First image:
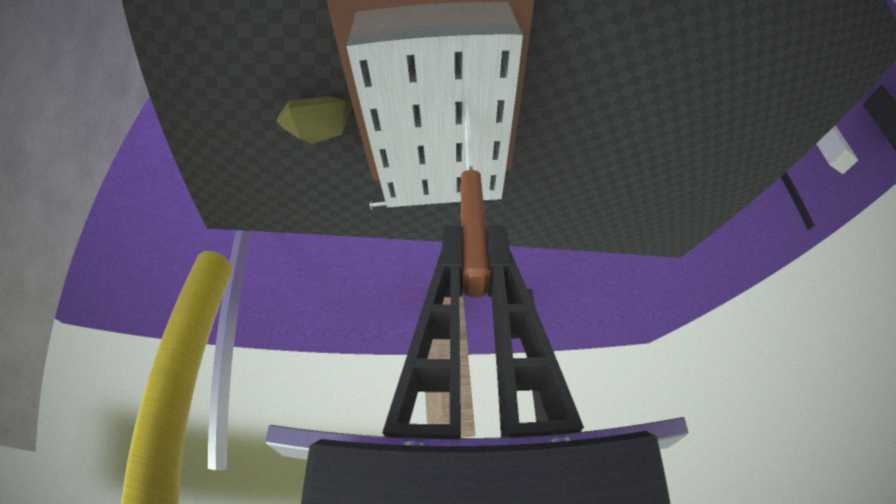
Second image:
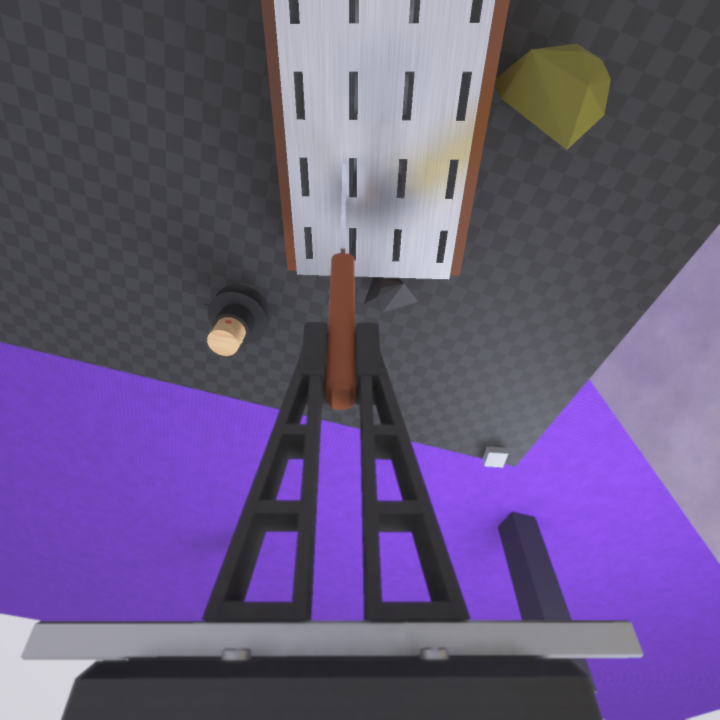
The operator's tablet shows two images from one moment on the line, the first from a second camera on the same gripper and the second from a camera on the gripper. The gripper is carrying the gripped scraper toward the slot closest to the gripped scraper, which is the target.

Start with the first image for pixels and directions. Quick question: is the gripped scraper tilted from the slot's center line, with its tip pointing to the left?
no
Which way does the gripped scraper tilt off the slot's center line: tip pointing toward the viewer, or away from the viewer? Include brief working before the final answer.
If it were straight, the gripped scraper would be seen about 41° from end-on
It's seen about 25° from end-on
Its tail end leans 41 - 25 = 16° toward the viewer, so its tip points away from the viewer
Answer: away
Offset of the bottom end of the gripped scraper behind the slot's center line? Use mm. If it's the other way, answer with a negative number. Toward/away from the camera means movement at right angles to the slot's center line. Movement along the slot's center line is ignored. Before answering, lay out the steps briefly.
Tip at (466, 116), slot at (458, 113)
Gap along the axis ≈ 3.3 mm
Pushed straight in, it lands at (465, 113)
Its miss has a component of 0.7 px away from the viewer
Scale that way ≈ 1.17 px/mm
Offset = 0.7 / 1.17 = 0.6 mm
Answer: 0.6
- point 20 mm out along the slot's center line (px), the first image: (461, 134)
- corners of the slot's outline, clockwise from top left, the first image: (455, 101), (462, 101), (462, 124), (455, 124)
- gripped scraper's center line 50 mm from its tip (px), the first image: (469, 156)
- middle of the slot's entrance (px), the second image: (352, 178)
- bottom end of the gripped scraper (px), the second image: (344, 179)
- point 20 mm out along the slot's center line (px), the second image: (350, 186)
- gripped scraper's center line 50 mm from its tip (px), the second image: (343, 233)
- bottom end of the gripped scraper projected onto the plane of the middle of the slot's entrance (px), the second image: (344, 177)
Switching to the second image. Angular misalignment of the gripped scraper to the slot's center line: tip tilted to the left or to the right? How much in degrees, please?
left, 4°
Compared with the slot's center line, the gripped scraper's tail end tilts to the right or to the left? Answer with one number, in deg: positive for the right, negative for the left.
4
